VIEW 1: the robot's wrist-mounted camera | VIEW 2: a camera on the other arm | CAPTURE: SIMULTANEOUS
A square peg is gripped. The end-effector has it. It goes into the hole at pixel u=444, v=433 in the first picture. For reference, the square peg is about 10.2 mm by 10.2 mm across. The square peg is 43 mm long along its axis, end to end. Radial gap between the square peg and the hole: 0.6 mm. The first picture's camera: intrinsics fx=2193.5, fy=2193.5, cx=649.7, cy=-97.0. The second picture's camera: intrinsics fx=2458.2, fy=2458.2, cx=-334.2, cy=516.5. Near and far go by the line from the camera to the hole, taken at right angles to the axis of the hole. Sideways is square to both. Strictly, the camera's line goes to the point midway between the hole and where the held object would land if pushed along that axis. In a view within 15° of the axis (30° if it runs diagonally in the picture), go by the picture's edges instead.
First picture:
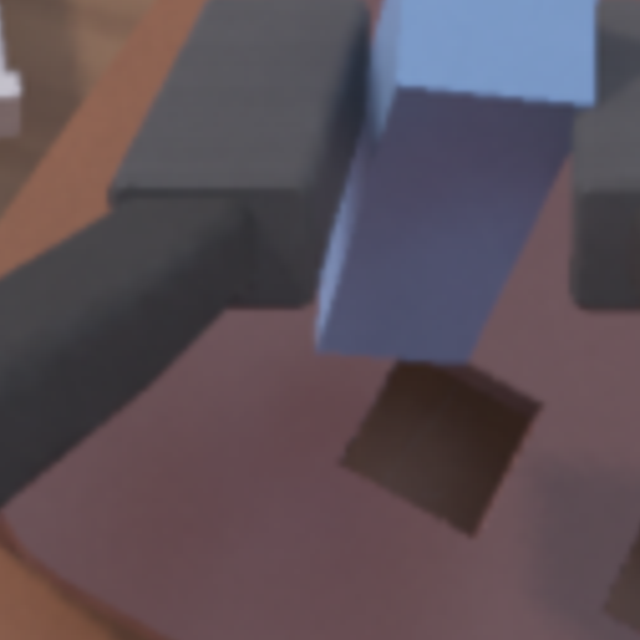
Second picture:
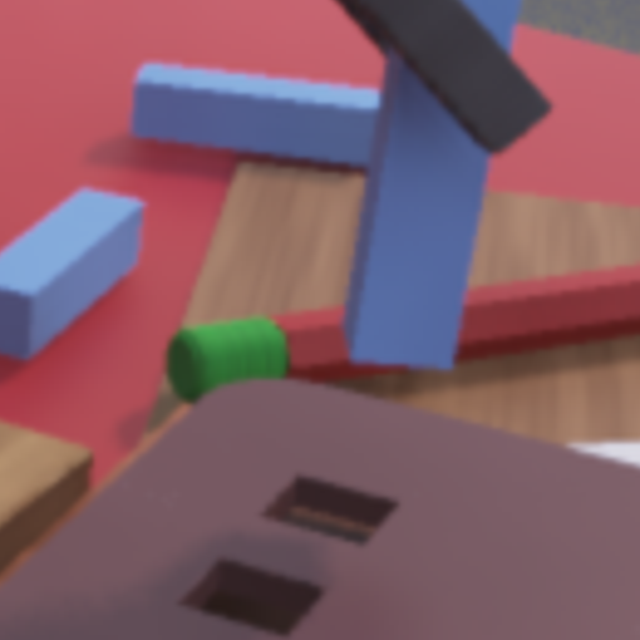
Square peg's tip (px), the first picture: [396, 286]
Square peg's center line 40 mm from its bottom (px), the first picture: [492, 27]
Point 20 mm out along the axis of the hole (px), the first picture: [495, 352]
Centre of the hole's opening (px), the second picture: [329, 508]
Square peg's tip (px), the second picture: [395, 346]
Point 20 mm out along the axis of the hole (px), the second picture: [356, 338]
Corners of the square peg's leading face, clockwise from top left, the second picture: [342, 323], [438, 331], [451, 369], [351, 360]
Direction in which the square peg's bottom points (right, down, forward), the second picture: [-0.03, 0.89, 0.46]
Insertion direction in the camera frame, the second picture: [-0.01, 0.88, 0.48]
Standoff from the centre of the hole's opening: 17 mm
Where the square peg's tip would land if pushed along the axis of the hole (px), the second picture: [373, 484]
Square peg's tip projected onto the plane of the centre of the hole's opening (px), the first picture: [362, 358]
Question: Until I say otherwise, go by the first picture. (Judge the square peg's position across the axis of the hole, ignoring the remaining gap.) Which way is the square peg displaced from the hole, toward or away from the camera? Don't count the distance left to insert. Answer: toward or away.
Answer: away
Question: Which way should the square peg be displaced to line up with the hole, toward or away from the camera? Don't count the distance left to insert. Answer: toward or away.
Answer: toward
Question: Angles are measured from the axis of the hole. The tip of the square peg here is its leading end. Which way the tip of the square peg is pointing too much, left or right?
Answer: It points too much to the right.
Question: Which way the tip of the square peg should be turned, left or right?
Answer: It should be turned to the left.
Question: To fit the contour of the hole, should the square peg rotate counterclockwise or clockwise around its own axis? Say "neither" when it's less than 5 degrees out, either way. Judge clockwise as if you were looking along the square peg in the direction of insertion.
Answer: Clockwise
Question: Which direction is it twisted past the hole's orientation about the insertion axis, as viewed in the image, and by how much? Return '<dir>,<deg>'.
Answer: counterclockwise,24.7
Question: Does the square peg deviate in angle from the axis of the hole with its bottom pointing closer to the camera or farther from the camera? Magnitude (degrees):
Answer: Closer, 0.2 degrees
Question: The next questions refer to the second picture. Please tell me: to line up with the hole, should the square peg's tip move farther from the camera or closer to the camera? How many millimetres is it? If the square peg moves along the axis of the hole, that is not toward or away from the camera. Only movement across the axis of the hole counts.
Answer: Closer, 7 mm
